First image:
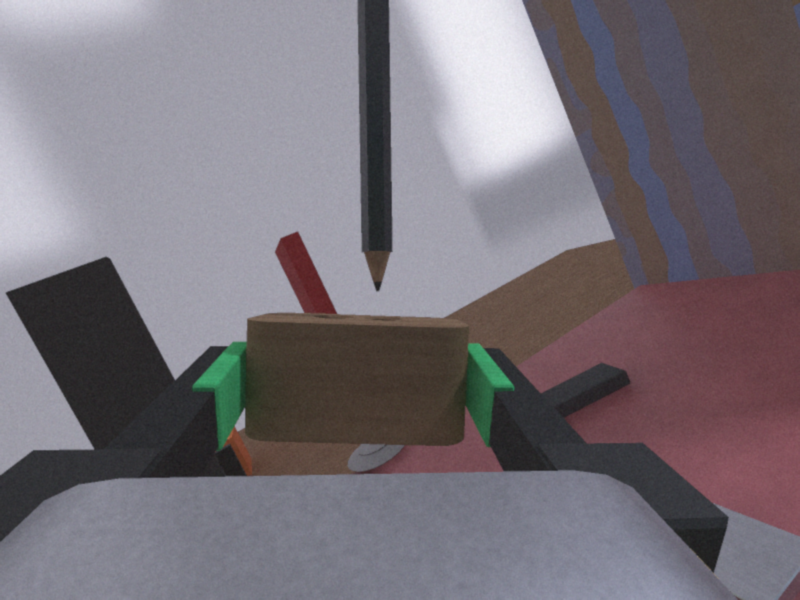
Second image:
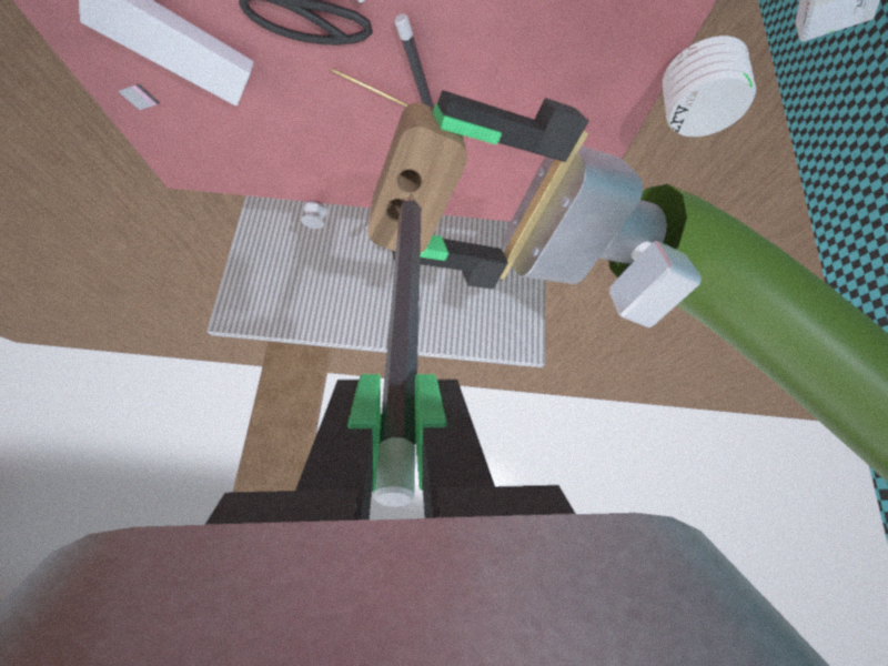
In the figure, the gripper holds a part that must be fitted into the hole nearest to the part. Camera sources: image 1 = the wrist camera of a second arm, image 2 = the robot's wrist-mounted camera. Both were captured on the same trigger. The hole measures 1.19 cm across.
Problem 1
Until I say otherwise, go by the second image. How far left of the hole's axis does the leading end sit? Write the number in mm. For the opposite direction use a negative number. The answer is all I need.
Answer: -0.8

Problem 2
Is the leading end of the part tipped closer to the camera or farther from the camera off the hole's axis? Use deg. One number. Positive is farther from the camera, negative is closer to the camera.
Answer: -2

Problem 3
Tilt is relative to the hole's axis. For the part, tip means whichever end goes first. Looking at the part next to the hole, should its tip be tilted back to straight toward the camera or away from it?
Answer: Its tip should be tilted back away from the camera.

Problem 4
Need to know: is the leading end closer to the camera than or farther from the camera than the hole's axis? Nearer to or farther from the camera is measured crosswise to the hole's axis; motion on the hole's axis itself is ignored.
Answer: Farther
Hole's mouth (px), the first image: (382, 318)
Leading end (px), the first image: (377, 291)
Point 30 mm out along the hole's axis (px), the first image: (385, 228)
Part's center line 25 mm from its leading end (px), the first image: (376, 215)
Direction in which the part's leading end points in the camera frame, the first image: [0.01, 1.00, 0.03]
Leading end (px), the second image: (411, 195)
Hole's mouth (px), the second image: (409, 182)
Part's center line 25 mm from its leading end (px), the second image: (409, 224)
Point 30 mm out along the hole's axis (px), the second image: (409, 212)
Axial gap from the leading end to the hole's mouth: 8.9 mm
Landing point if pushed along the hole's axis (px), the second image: (411, 186)
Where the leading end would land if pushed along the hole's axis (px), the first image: (376, 318)

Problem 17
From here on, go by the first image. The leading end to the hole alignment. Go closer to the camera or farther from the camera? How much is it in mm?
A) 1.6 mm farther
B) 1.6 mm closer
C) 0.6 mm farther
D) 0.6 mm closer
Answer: A

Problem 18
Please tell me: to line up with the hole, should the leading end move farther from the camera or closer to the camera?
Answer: Farther
